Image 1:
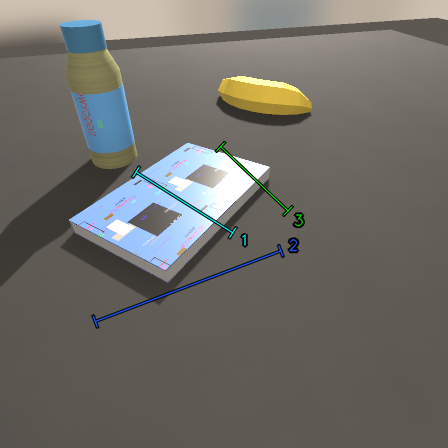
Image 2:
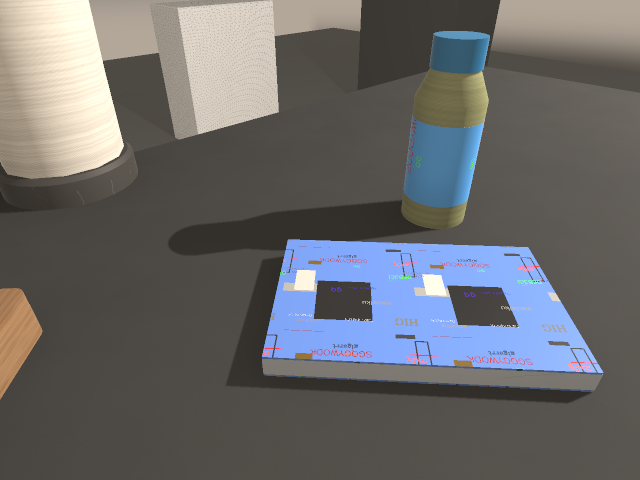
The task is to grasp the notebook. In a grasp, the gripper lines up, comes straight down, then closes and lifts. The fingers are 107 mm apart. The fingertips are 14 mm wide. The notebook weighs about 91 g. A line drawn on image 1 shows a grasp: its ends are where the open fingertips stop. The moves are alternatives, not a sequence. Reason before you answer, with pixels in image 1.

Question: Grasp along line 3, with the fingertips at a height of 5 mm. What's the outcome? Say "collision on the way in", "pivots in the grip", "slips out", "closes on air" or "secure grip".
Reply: Open fingertips: [220, 146] and [288, 210]
Way in: clear.
The fingers overlap it by 6 mm from their tips.
They meet a corner or a slope.
That's too steep for friction to hold.
Answer: slips out

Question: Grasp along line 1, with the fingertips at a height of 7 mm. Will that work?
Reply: Open fingertips: [136, 172] and [232, 232]
Way in: clear.
The fingers overlap it by 4 mm from their tips.
Width at the pads: 85 mm
Once gripped, the pads press on it about 10° from head-on.
Weight: about 91 g
Center of mass: [180, 197], 3 mm horizontally from the middle of where it's gripped
The pads can hold that.
Answer: Yes
